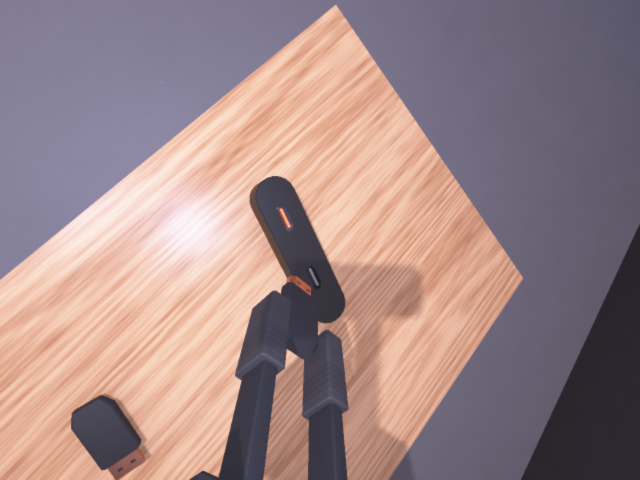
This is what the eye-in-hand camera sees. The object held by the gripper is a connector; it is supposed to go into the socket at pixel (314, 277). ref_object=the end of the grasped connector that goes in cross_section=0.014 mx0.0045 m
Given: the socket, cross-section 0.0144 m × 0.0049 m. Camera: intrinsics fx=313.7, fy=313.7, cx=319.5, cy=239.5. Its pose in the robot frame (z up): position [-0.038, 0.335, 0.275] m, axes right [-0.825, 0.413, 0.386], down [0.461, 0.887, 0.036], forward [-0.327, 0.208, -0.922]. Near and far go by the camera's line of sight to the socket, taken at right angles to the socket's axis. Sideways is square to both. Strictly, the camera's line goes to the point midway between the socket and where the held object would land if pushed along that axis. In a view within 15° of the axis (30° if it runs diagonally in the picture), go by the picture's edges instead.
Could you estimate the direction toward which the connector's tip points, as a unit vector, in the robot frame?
[-0.49, -0.23, -0.84]

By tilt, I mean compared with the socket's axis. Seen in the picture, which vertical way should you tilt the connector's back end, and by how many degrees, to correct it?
Up, 32°

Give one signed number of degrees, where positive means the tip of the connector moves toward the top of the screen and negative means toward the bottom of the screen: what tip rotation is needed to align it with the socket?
-32

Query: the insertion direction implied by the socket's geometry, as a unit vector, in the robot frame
[0.00, 0.00, -1.00]

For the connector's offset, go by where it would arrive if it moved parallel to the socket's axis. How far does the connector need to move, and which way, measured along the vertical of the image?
6.2 mm toward the top

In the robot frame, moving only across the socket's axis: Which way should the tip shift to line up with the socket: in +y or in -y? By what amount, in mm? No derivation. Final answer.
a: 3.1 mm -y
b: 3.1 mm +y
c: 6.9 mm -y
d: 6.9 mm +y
d

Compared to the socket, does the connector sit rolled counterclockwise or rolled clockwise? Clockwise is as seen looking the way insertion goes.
Counterclockwise

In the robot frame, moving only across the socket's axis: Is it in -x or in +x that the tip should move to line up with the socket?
-x

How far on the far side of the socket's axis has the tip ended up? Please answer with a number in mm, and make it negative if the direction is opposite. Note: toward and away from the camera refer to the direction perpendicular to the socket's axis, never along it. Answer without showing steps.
-13.5

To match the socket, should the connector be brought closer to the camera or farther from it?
Farther

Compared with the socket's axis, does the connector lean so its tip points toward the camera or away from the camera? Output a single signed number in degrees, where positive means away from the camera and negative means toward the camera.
8

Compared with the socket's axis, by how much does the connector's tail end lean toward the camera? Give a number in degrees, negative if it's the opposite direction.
8

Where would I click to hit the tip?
[300, 284]

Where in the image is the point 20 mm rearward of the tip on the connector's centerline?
[298, 311]

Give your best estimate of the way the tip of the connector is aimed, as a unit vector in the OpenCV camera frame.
[-0.02, -0.46, 0.89]

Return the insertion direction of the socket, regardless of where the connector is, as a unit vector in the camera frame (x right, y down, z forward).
[-0.39, -0.04, 0.92]

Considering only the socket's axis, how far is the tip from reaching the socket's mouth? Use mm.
19.1 mm

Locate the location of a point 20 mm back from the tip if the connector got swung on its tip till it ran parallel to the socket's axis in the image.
[315, 291]

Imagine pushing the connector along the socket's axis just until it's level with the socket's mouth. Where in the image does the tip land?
[289, 278]
